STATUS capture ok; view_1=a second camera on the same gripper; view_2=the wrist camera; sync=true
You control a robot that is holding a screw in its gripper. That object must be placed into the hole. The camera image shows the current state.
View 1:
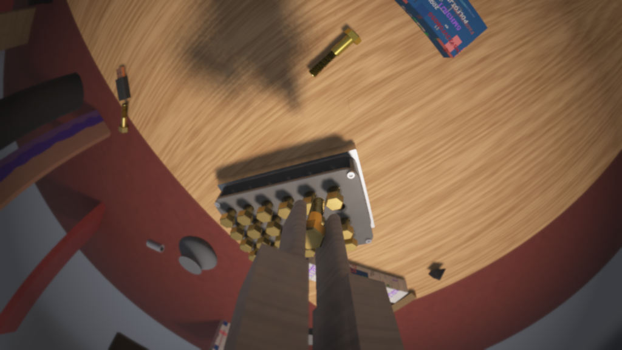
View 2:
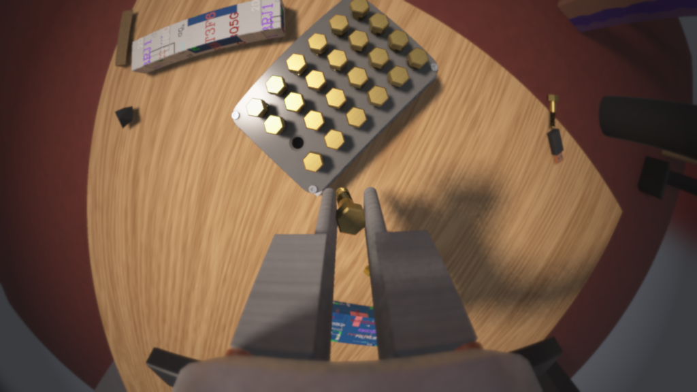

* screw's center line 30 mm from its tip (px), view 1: (311, 232)
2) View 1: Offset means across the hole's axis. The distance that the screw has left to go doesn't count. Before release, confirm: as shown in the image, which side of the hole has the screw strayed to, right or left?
Left
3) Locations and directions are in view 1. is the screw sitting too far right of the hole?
no
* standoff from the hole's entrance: 41 mm
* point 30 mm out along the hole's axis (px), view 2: (287, 143)
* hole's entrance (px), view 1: (340, 207)
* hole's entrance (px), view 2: (297, 142)
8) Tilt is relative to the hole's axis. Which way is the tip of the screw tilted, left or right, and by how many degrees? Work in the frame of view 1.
Right, 3 degrees
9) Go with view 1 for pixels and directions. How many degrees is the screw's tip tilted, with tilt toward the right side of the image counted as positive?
3°
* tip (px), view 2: (342, 193)
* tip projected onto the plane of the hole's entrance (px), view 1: (322, 166)
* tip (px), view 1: (318, 202)
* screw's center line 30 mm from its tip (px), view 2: (350, 216)
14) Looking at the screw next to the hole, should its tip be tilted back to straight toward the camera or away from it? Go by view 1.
Its tip should be tilted back toward the camera.
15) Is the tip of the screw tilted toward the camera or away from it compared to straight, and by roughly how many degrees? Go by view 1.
Away from the camera, 11°
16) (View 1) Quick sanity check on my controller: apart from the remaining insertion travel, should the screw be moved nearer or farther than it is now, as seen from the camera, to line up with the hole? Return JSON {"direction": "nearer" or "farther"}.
{"direction": "farther"}
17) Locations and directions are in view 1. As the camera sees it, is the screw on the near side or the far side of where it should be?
the near side
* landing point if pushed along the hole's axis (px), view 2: (343, 181)
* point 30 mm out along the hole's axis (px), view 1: (340, 234)
